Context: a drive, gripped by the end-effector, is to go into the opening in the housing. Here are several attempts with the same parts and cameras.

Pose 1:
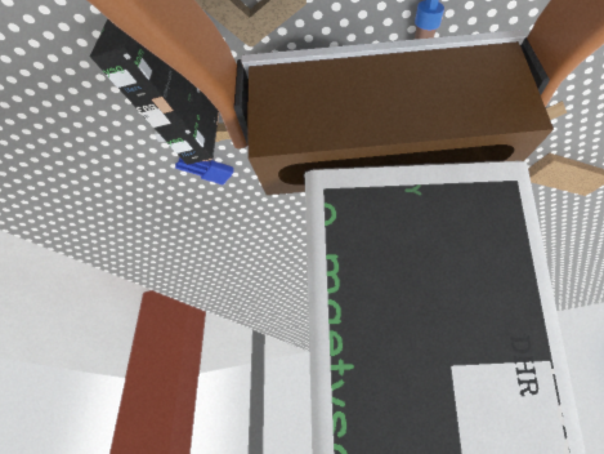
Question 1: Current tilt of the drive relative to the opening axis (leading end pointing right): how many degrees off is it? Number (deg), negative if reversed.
4.8
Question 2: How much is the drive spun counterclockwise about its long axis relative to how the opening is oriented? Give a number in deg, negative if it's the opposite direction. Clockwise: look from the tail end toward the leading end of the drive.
-1.4
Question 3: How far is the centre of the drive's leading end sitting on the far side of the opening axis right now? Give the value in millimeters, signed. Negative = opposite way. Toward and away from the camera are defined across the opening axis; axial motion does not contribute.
0
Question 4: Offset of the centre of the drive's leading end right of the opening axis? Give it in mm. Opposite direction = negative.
5
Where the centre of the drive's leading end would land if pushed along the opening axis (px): (413, 162)
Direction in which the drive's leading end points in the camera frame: [-0.04, -0.95, 0.30]

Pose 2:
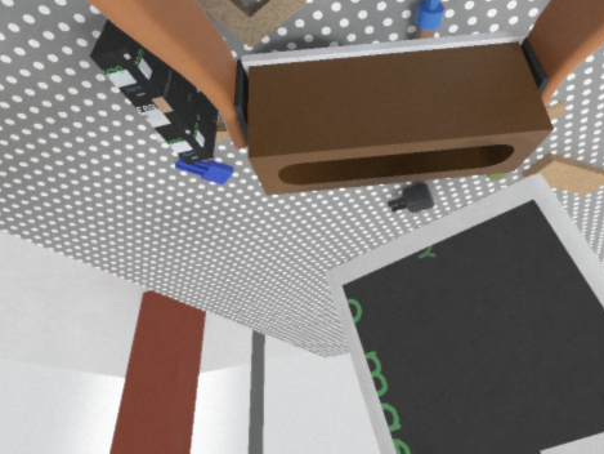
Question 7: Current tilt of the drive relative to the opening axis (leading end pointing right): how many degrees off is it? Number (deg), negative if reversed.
-13.4
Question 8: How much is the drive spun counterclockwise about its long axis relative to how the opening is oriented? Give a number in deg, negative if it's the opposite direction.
24.0
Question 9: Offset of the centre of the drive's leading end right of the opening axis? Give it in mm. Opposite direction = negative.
5
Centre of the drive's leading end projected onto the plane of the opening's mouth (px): (413, 163)
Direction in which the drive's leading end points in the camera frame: [-0.31, -0.81, 0.50]

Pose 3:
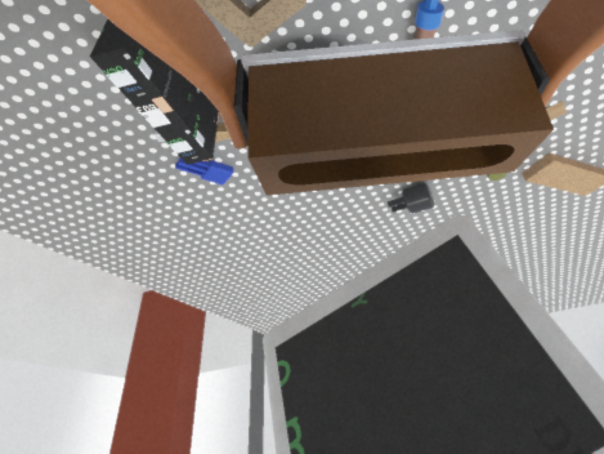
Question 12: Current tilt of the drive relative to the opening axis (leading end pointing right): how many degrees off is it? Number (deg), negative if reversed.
-14.6
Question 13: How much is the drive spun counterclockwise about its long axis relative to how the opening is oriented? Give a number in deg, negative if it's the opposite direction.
23.3
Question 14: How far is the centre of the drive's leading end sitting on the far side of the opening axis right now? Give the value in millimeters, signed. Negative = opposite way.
1
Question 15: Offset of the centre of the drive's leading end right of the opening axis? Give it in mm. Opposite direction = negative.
-12
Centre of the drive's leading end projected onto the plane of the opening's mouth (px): (352, 173)
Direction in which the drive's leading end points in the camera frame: [-0.25, -0.50, 0.83]
